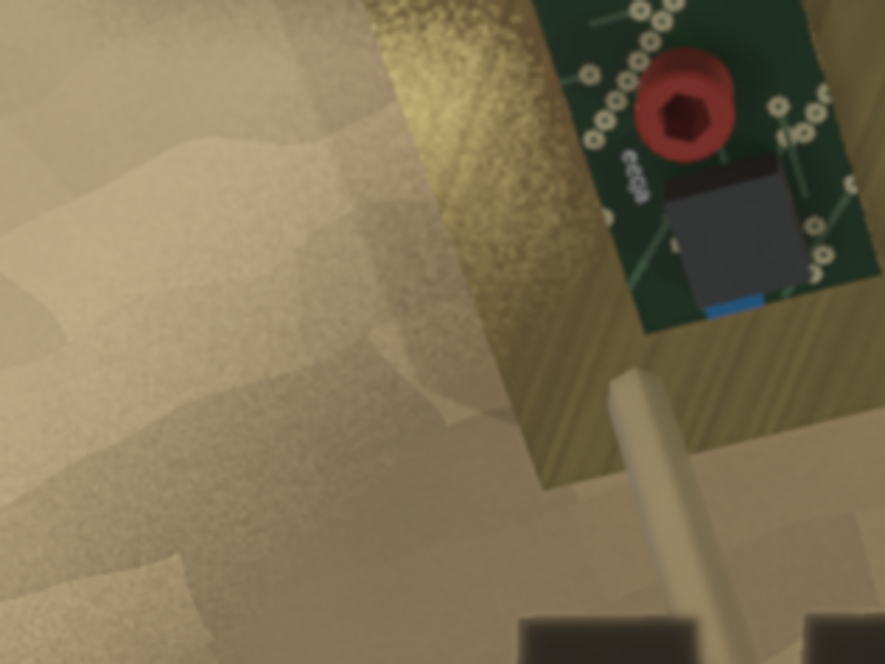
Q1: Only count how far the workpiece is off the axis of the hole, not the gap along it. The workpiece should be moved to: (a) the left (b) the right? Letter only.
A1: b
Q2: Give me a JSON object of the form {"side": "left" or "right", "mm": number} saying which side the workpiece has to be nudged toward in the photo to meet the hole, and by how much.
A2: {"side": "right", "mm": 3}
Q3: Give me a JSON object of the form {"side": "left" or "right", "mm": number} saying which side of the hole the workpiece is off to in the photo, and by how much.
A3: {"side": "left", "mm": 3}
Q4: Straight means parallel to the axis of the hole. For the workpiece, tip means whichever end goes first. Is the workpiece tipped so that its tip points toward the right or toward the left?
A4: Its tip points toward the left.
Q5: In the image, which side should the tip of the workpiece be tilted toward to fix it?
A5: Right
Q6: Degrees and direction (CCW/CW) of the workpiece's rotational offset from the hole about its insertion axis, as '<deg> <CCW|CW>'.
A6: 17 CW
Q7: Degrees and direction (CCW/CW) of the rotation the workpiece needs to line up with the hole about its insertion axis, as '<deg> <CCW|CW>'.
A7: 17 CCW
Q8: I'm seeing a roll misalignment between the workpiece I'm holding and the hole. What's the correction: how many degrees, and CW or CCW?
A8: 17° CCW
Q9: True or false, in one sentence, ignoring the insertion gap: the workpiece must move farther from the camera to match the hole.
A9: False, it must not move farther from the camera.
